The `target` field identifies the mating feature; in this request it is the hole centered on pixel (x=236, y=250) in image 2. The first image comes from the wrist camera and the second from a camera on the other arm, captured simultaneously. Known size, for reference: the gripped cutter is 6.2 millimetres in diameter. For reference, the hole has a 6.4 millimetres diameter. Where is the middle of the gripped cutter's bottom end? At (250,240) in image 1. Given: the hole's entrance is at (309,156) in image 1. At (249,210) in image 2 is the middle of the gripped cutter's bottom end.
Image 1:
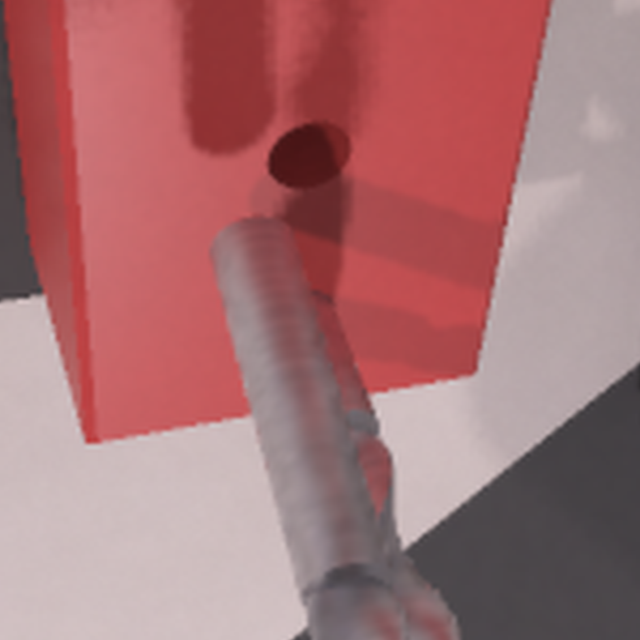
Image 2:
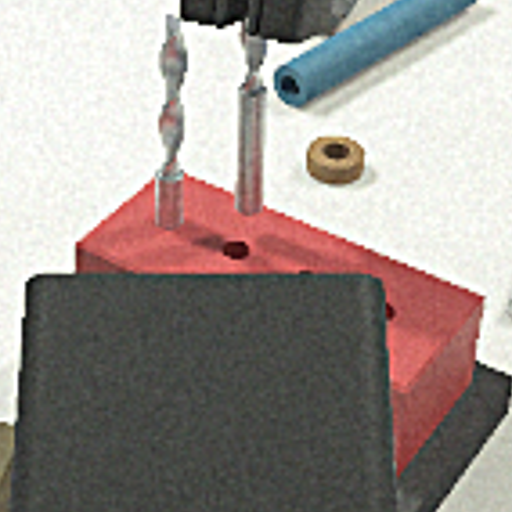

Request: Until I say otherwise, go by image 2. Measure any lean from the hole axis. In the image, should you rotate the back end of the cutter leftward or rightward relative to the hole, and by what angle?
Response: Rightward, 1.6°
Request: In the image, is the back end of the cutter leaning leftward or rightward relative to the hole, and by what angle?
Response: Leftward, 1.6°
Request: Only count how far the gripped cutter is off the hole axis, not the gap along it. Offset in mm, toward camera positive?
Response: -5.8 mm
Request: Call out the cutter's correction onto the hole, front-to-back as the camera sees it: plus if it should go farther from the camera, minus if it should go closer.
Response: -5.8 mm
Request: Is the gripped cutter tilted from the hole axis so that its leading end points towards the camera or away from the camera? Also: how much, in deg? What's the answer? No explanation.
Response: 4.0 deg towards
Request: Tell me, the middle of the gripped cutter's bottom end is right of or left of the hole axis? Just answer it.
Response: right
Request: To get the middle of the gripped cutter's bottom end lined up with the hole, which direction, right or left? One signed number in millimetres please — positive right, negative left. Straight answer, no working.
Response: -2.2
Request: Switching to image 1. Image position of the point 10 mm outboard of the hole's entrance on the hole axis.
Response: (348,253)
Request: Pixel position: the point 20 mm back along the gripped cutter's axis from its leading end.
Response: (315,471)
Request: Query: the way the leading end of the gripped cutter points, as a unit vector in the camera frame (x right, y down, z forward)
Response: [-0.26, -0.85, 0.46]
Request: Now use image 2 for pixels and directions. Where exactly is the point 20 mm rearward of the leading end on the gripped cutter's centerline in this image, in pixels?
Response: (251,128)
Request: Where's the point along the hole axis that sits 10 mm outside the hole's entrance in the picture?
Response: (238,212)
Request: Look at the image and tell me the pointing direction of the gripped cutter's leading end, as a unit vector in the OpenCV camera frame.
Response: [-0.01, 0.84, 0.55]
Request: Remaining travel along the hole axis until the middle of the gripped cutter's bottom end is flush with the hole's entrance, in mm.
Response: 6.4 mm
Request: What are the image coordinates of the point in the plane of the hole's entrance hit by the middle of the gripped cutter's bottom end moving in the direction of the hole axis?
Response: (247,233)
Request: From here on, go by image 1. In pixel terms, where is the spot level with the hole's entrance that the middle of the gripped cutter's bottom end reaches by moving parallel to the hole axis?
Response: (227,177)
